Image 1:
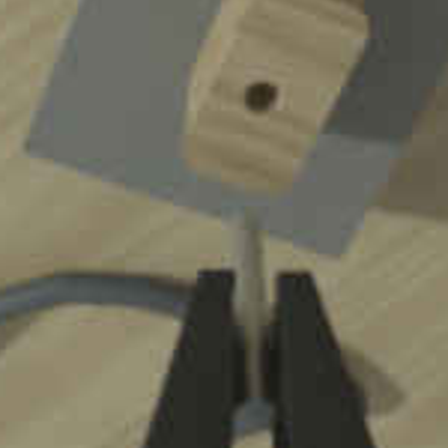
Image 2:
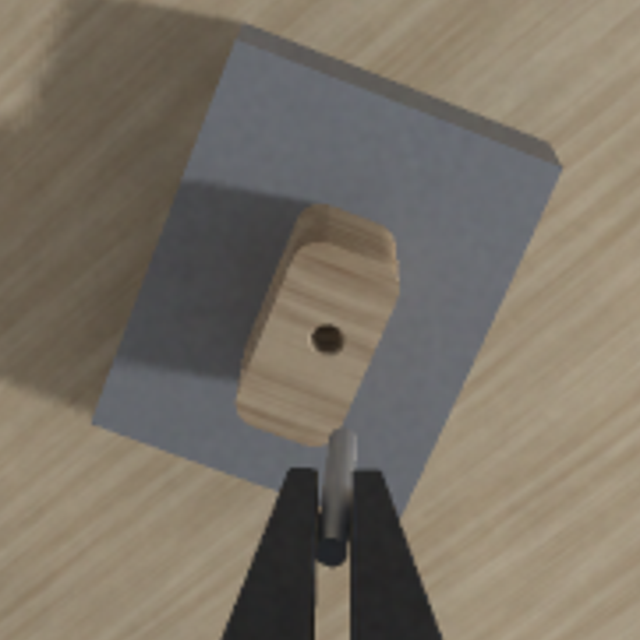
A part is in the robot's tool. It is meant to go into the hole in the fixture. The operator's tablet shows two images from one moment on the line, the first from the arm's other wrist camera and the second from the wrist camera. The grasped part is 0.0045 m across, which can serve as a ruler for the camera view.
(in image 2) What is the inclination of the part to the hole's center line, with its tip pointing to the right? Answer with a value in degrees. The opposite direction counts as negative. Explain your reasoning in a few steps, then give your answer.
Tip at (343, 440)
30 mm back along its center line: (332, 536)
If it were straight, that would be at (342, 537)
The difference has a component of 9.8 px to the left
At about 7.47 px/mm, that's 9.8 / 7.47 = 1.3 mm
Its tail end leans asin(1.3 / 30) = 2° that way, so its tip points to the right
Answer: 2
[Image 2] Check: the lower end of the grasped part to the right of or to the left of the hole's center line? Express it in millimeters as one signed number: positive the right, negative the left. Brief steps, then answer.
Tip at (343, 440), hole at (326, 340)
Gap along the axis ≈ 37.7 mm
Pushed straight in, it lands at (343, 348)
Its miss has a component of 17.2 px to the right
Scale that way ≈ 5.65 px/mm
Offset = 17.2 / 5.65 = 3.0 mm
Answer: 3.0
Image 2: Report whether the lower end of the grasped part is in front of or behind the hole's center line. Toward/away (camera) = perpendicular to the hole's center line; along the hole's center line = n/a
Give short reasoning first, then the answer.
Image 2: tip at (343, 440), hole at (326, 340)
Image 1: tip at (243, 227), hole at (262, 98)
Let g be the gap along the axis, d the offset away from image 2's camera, and s the offset to the right in image 2
s ≈ 3.0 mm
In image 2 it looks 15.4 mm out along the axis: 0.37 g + 0.93 d - 0.01 s = 15.4
In image 1 it looks 17.0 mm out along the axis: 0.49 g - 0.87 d - 0.06 s = 17.0
Solving: g = 37.8 mm, d = 1.5 mm
Answer: Behind
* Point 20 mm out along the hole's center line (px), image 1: (264, 165)
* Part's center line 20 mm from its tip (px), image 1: (250, 327)
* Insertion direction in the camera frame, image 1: [-0.05, -0.41, 0.91]
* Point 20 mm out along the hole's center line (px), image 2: (324, 385)
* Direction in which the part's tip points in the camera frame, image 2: [0.02, -0.27, 0.96]
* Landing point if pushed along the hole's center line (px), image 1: (244, 90)
